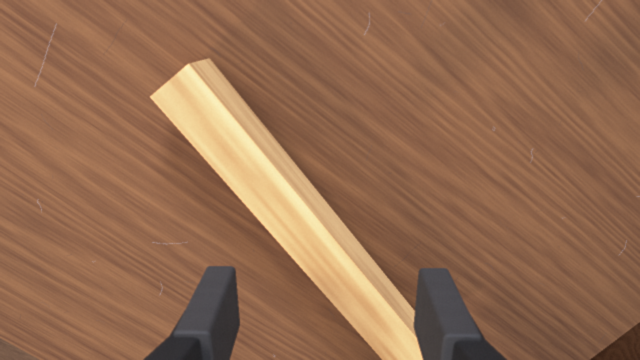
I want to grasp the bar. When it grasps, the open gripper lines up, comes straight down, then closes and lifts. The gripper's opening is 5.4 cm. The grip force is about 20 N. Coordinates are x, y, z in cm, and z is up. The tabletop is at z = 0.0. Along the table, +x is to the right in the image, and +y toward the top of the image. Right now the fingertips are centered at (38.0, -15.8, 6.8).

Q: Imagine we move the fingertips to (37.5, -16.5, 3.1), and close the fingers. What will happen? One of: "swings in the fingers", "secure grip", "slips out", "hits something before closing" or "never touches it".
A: never touches it

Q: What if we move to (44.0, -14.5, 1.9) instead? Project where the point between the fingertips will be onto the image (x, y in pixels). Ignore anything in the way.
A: (476, 196)

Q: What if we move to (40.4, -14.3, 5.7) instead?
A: (403, 236)

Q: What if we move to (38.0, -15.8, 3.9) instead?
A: (326, 250)

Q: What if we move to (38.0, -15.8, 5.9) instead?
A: (326, 281)

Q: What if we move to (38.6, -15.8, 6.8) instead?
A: (345, 297)
